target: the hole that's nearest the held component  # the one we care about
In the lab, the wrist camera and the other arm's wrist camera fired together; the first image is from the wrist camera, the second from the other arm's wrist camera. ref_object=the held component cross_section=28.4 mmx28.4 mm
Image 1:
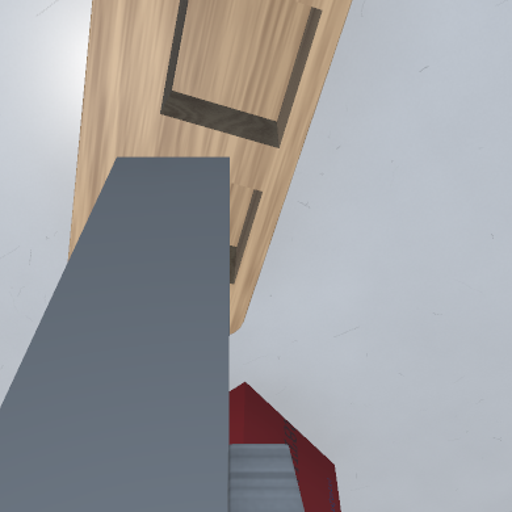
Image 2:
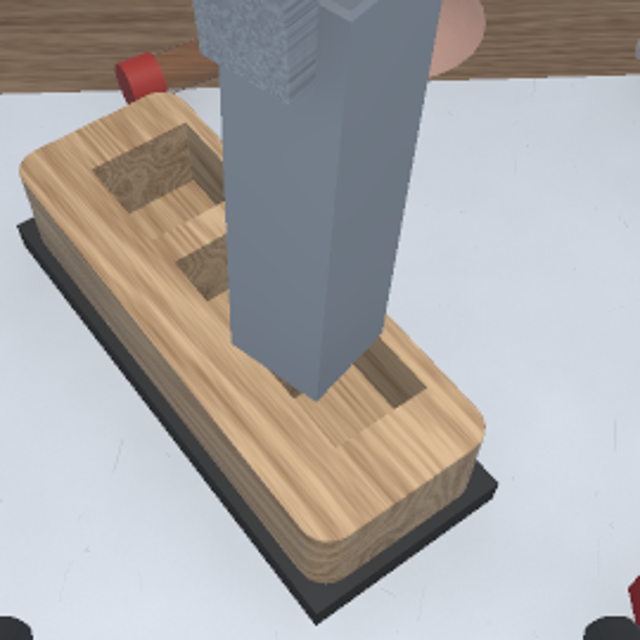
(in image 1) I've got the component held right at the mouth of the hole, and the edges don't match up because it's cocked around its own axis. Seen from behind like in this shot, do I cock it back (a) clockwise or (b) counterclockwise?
a
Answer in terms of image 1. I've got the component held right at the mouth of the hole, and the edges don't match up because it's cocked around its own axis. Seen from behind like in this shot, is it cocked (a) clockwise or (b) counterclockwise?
b
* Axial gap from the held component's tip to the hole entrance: 12.5 mm
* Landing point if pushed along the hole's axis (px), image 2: [306, 366]
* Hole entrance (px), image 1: [196, 227]
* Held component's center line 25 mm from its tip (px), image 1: [168, 252]
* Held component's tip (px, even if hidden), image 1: [176, 209]
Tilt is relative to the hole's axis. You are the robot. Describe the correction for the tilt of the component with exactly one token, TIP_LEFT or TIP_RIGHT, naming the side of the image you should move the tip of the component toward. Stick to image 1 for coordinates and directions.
TIP_RIGHT
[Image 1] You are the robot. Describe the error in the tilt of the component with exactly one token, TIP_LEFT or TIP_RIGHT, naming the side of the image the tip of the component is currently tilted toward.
TIP_LEFT
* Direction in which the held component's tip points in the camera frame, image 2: [-0.04, 0.51, 0.86]
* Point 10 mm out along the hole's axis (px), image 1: [193, 242]
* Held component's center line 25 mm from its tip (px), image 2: [311, 279]
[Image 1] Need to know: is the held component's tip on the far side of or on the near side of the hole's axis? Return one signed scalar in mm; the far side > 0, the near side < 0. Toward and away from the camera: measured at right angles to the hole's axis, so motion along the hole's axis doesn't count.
-9.3
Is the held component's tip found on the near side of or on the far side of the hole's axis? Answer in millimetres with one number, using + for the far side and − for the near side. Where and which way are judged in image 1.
-9.3
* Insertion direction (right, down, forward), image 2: [-0.01, 0.49, 0.87]
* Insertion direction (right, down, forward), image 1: [0.04, -0.62, 0.78]
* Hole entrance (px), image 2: [346, 377]
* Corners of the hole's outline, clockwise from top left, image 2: [266, 366], [356, 311], [427, 387], [335, 448]
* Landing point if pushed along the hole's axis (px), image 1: [181, 191]
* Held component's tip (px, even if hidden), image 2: [307, 340]
